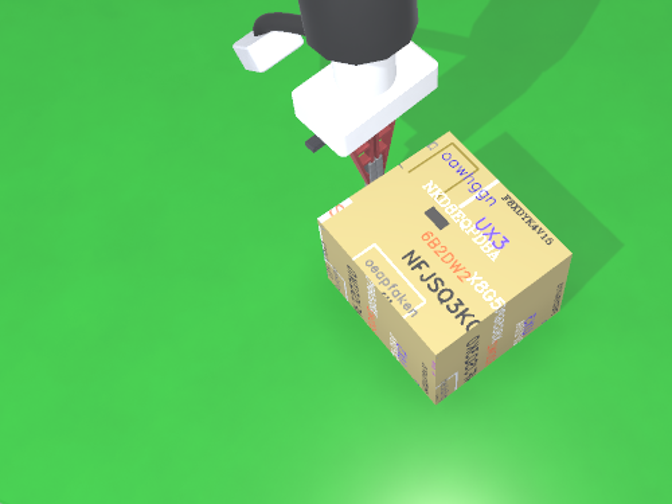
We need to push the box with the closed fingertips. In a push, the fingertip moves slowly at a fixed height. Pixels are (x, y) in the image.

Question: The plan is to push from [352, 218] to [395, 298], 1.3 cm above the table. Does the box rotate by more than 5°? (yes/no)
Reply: yes
